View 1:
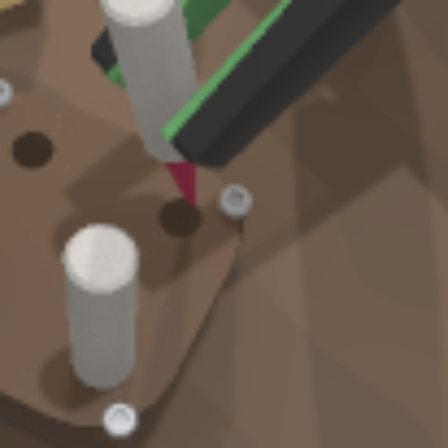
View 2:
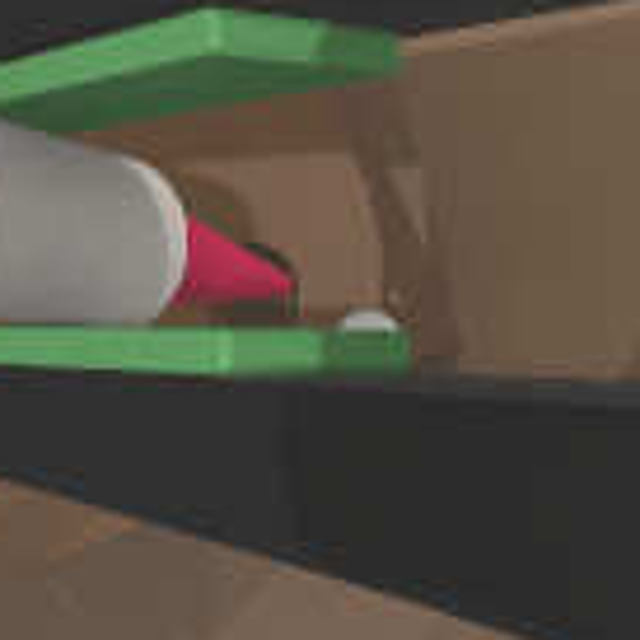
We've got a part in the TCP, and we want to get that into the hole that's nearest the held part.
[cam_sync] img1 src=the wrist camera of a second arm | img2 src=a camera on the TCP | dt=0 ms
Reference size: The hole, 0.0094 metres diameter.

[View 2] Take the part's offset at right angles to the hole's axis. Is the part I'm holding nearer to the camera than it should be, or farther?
It's nearer than it should be.

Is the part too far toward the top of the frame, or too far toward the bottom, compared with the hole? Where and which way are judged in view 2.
Too far toward the top

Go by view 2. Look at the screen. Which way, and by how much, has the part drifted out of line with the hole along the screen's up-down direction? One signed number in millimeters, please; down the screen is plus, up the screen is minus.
-1.1 mm

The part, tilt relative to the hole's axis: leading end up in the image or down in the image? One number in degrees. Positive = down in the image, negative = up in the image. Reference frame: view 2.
+3

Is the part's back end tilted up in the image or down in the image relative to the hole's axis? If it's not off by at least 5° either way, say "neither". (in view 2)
neither

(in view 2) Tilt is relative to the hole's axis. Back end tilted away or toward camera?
away

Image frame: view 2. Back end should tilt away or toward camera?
toward

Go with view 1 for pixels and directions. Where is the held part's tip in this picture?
(191, 201)

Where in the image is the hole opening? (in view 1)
(180, 217)

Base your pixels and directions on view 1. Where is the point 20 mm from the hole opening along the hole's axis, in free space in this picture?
(185, 173)

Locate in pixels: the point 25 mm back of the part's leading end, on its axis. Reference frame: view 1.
(178, 148)

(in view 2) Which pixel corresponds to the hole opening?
(252, 295)

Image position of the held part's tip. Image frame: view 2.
(283, 285)

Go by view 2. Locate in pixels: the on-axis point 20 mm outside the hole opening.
(183, 292)

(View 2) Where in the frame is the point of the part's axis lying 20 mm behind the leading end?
(184, 262)

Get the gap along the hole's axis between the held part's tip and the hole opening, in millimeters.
1.7

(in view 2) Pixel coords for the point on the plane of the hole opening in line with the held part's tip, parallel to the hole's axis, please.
(288, 285)

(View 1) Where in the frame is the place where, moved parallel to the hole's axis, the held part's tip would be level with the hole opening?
(190, 205)
